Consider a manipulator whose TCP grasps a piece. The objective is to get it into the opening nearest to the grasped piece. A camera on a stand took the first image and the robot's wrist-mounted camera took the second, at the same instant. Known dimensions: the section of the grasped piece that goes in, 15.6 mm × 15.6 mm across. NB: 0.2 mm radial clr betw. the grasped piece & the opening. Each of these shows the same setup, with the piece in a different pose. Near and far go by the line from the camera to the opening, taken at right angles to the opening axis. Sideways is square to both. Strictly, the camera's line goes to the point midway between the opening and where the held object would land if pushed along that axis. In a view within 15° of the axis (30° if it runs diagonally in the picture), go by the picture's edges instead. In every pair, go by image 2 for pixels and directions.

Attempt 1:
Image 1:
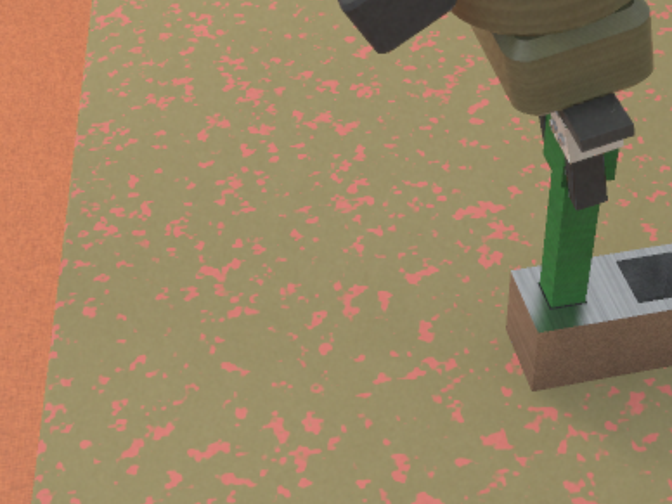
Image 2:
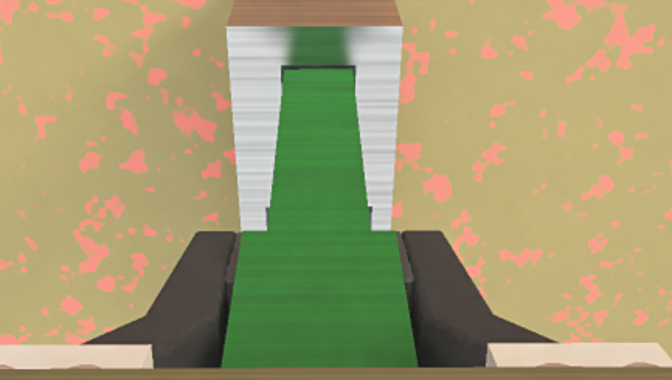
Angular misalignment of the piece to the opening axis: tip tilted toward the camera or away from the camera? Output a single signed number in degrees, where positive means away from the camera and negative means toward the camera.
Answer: 0
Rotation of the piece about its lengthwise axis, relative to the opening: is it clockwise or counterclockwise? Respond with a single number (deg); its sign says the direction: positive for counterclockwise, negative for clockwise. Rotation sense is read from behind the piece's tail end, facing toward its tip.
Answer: 0
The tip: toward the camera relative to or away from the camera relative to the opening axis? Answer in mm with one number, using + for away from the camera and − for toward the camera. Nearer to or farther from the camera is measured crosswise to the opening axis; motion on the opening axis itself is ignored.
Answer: 0.0
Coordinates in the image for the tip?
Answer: (318,100)
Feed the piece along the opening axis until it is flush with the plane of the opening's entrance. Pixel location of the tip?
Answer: (318,100)
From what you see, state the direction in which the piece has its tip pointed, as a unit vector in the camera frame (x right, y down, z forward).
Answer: [0.00, -0.53, 0.85]

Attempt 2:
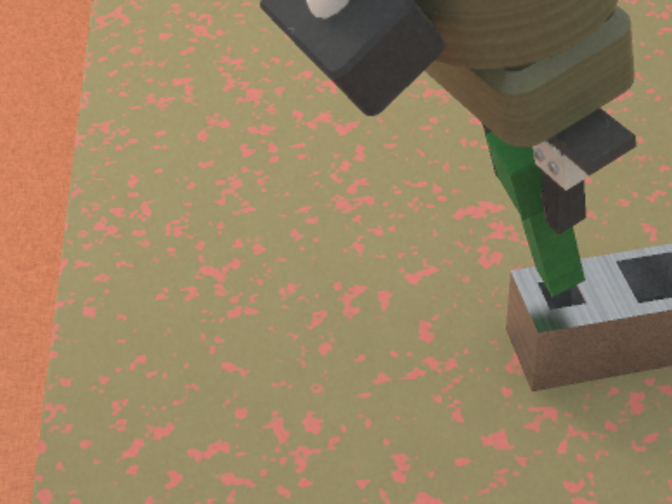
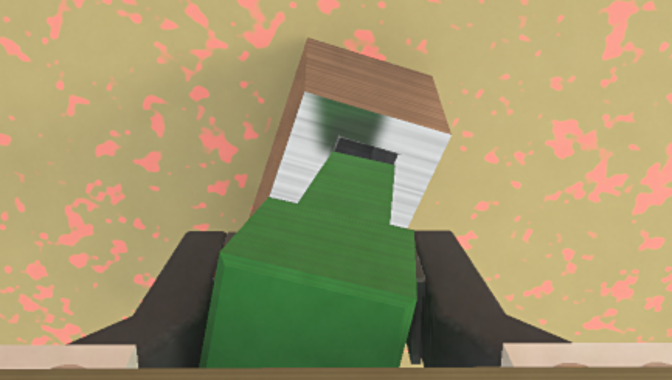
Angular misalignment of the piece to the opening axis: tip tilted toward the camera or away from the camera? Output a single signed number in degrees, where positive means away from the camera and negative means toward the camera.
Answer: 21
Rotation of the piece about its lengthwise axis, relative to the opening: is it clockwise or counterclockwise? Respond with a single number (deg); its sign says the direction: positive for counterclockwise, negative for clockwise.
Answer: 7
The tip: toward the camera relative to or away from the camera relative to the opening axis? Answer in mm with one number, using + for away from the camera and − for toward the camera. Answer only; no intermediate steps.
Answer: -3.4
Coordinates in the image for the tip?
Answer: (357,188)
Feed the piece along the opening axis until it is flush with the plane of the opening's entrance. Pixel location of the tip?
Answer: (354,161)
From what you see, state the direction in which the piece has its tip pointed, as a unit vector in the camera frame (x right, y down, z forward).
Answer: [0.12, -0.22, 0.97]

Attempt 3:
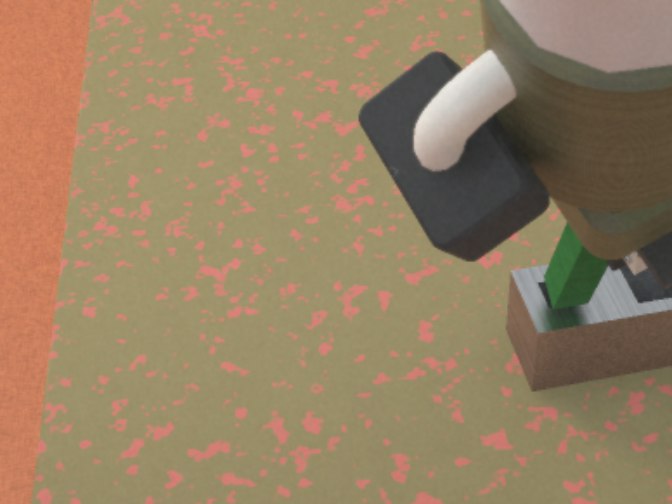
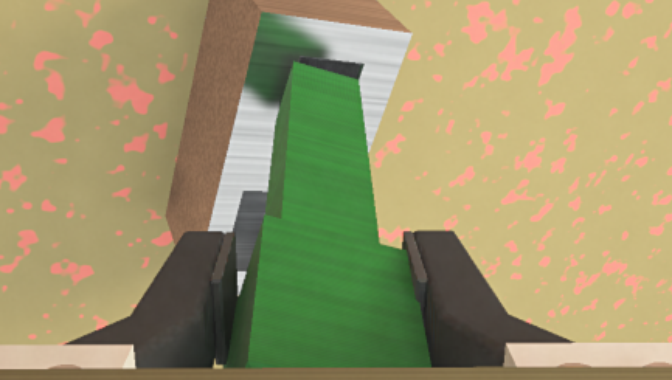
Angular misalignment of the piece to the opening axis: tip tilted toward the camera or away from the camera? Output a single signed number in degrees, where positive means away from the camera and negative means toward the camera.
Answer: 17
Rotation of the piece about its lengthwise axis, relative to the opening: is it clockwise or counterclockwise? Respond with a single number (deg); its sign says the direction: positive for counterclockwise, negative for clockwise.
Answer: -1
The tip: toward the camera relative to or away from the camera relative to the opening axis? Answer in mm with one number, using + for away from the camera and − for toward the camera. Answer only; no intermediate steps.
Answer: -3.2
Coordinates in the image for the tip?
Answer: (316,100)
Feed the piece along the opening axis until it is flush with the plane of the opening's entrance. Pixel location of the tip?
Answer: (308,89)
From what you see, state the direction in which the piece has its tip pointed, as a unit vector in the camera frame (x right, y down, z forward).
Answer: [0.00, -0.53, 0.85]

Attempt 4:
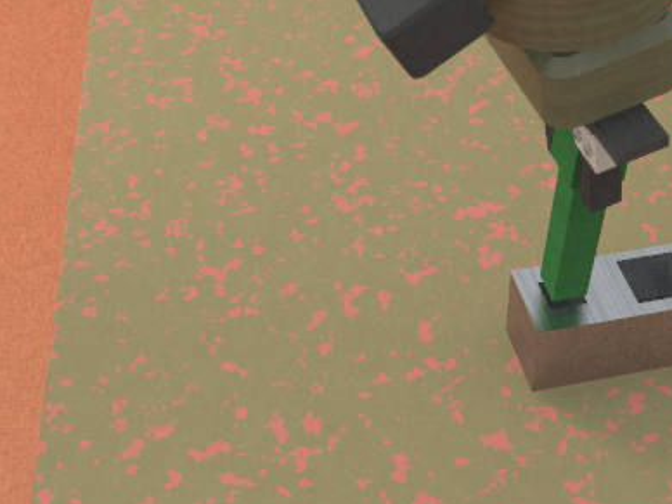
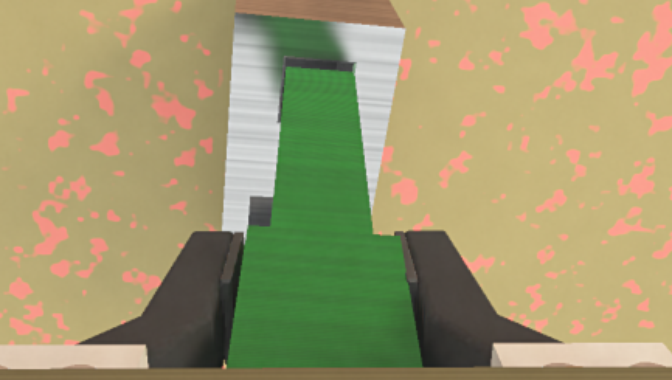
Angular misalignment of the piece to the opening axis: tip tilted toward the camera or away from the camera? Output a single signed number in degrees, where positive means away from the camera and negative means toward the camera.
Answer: 0
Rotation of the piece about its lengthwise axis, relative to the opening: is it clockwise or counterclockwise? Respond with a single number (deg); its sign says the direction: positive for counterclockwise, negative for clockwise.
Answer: 2
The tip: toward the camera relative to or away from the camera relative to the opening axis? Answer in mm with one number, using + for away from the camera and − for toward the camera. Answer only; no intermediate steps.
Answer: -0.1
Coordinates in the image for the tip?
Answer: (317,100)
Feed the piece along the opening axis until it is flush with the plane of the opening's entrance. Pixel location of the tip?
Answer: (316,93)
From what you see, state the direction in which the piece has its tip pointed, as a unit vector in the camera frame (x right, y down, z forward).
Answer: [0.00, -0.53, 0.85]
